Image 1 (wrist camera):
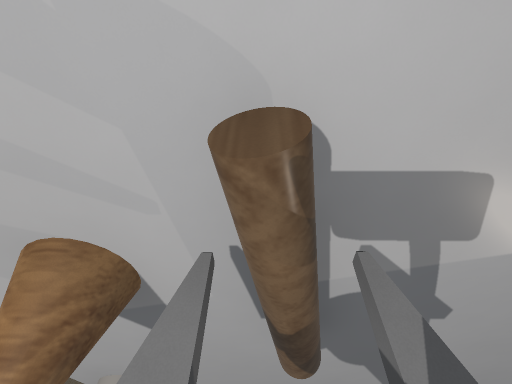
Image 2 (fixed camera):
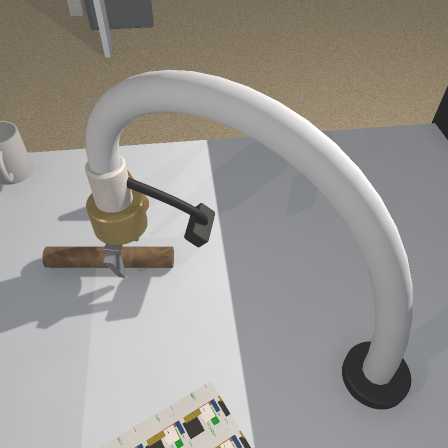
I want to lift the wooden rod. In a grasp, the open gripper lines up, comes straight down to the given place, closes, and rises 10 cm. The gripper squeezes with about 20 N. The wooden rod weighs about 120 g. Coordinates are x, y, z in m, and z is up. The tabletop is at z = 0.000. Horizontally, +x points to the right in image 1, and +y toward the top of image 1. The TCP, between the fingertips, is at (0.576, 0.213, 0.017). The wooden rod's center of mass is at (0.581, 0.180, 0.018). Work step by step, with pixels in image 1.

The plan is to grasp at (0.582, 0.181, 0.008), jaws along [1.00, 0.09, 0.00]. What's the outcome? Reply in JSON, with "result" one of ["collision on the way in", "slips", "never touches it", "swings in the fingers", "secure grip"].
Open fingertips: (230, 278) and (347, 273)
Their height above the table: 0.008 m
Way in: clear.
The fingers overlap it by 0.027 m from their tips.
Width at the pads: 0.035 m
Once gripped, the pads press on it about 5° from head-on.
Weight: about 120 g
Center of mass: (287, 290), 0.000 m horizontally from the middle of where it's gripped
The pads can hold that.
Answer: {"result": "secure grip"}
